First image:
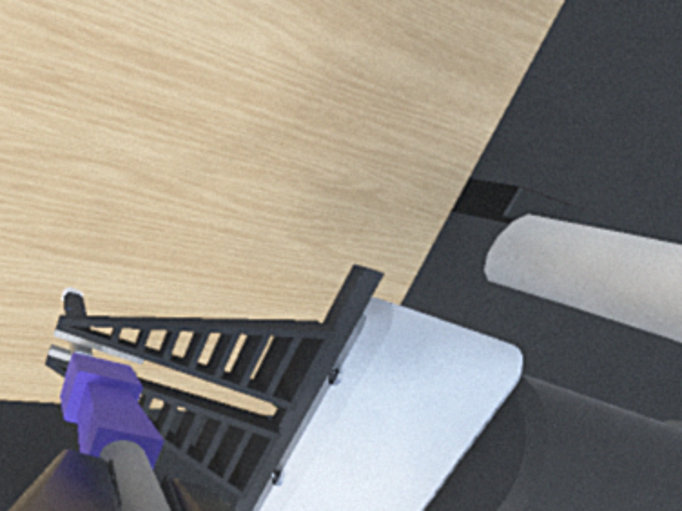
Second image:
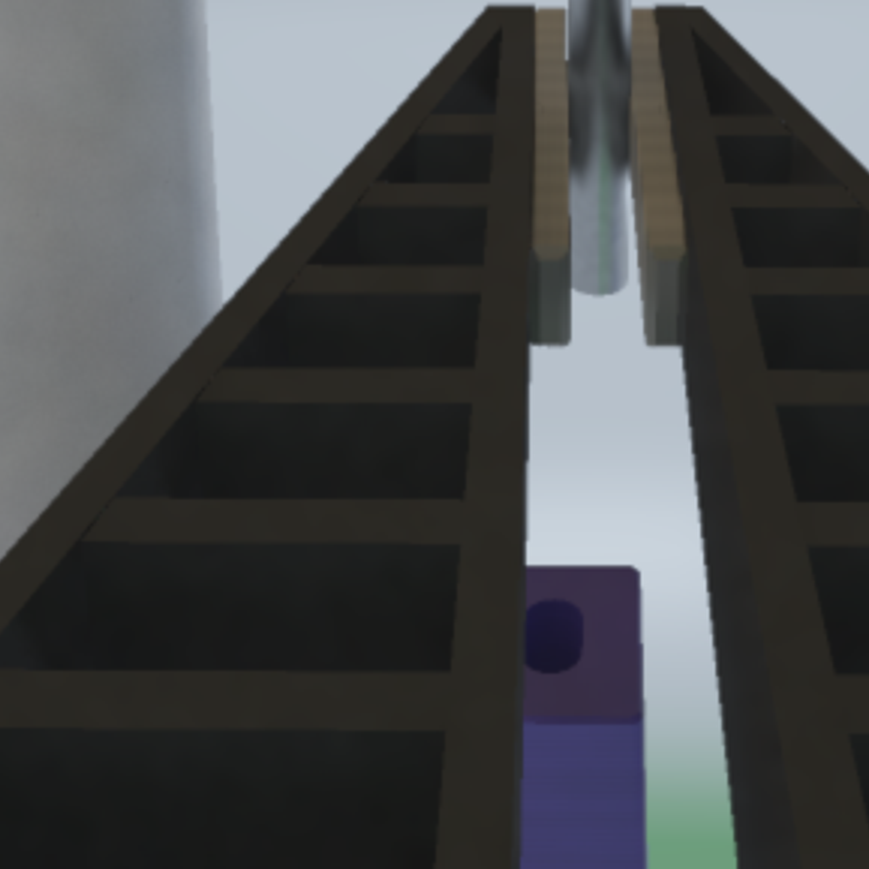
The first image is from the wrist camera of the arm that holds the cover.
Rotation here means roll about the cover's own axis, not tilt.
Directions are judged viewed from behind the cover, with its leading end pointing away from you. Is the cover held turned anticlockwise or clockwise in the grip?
Anticlockwise
